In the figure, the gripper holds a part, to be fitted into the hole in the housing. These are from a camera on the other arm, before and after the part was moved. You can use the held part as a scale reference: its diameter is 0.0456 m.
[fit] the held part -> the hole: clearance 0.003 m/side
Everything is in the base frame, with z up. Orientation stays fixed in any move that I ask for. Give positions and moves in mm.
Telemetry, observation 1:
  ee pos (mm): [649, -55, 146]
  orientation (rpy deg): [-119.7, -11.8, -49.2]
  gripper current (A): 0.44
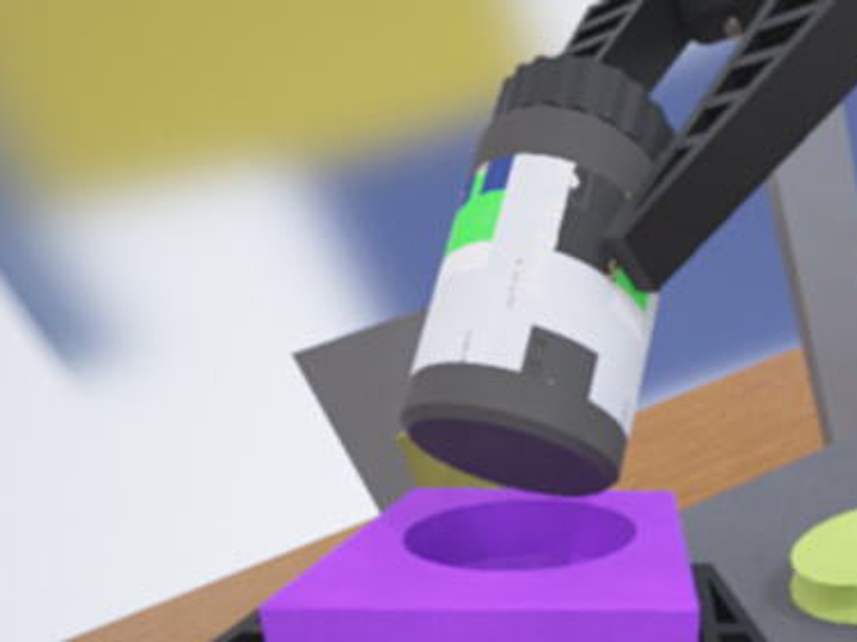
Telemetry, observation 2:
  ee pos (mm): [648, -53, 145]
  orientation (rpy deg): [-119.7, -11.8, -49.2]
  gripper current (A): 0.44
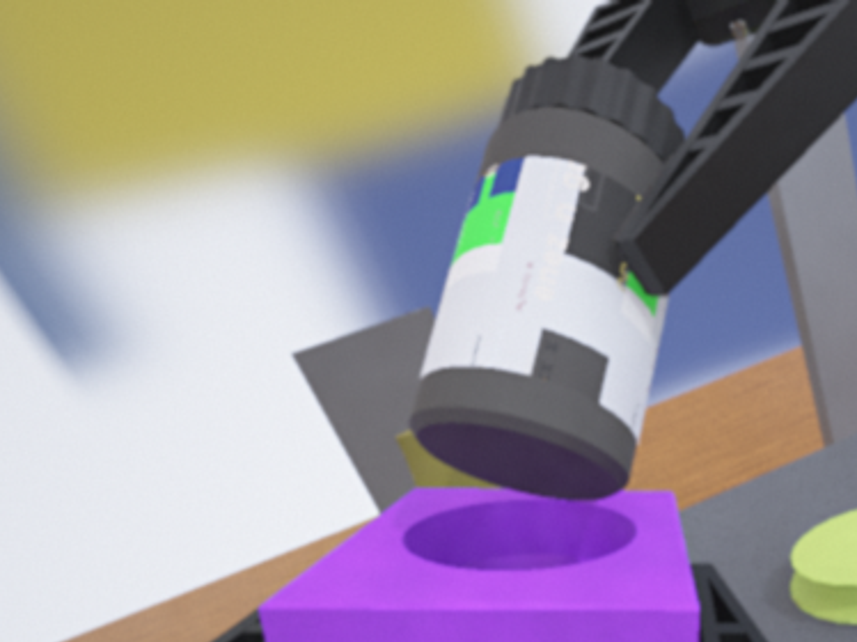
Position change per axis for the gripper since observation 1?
[-1, 2, -1]
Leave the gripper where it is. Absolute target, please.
[648, -53, 145]
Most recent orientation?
[-119.7, -11.8, -49.2]
